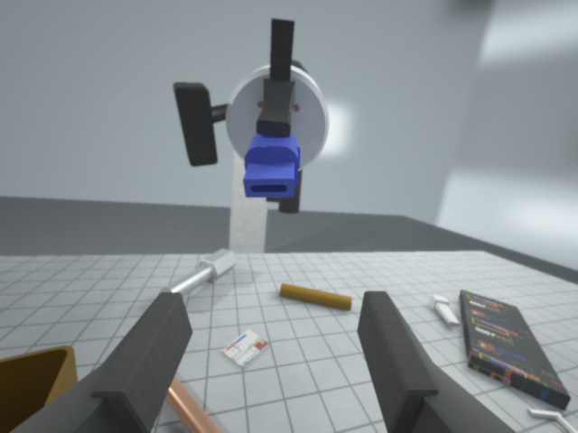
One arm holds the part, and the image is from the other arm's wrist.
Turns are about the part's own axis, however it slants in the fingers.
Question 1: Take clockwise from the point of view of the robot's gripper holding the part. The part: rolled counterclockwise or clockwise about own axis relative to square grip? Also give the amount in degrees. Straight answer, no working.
Clockwise, 6 degrees
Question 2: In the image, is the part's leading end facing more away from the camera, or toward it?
Toward
